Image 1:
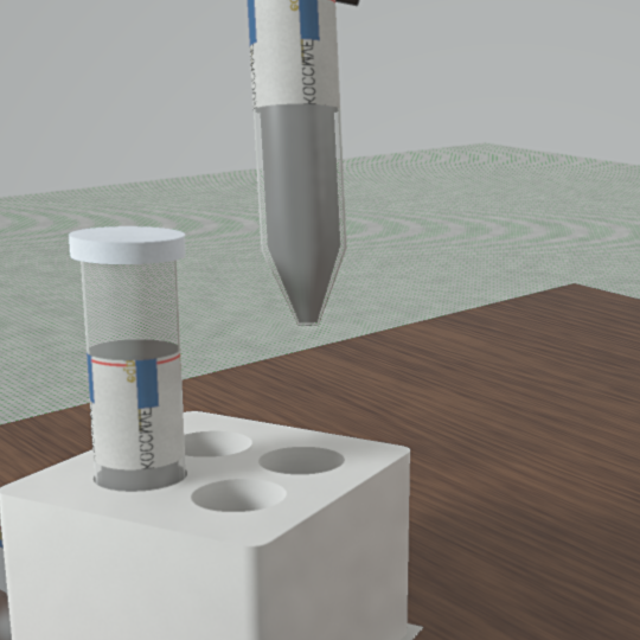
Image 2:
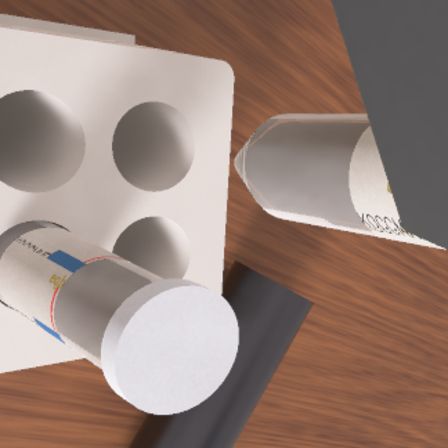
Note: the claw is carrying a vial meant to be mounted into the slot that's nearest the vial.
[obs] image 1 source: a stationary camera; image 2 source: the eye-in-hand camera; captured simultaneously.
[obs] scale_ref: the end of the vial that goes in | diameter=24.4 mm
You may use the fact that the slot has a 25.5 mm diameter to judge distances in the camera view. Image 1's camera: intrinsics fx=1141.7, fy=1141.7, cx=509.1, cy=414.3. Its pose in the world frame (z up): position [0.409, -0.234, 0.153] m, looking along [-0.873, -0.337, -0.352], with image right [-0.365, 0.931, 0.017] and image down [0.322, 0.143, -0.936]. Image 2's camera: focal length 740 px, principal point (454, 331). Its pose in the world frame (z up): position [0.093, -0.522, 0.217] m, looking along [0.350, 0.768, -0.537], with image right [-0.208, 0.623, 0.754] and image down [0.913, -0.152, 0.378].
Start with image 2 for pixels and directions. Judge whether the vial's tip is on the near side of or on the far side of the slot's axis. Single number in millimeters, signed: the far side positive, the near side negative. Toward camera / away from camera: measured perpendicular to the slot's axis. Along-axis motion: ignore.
0.1
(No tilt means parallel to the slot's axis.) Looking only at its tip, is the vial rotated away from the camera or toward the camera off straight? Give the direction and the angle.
Away from the camera, 9°
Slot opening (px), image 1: (301, 460)
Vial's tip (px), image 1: (308, 325)
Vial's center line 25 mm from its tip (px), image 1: (303, 238)
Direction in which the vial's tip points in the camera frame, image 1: [0.03, 0.99, 0.13]
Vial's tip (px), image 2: (245, 163)
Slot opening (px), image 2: (155, 147)
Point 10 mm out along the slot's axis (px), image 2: (174, 153)
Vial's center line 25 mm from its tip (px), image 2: (299, 168)
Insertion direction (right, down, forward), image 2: [-0.77, -0.31, 0.56]
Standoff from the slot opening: 40.7 mm
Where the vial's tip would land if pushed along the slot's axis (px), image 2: (158, 136)
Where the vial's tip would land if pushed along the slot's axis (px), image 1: (309, 457)
